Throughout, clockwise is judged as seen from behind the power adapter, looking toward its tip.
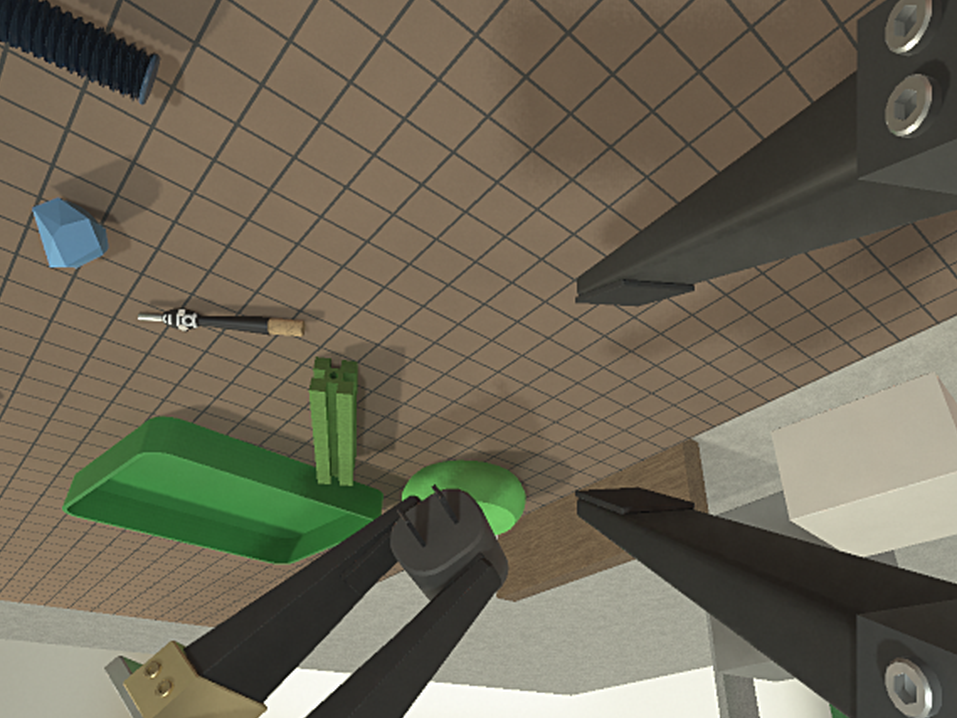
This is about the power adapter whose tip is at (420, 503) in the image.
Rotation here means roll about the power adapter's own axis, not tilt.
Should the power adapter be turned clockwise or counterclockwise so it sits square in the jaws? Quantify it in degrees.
Clockwise, 9°
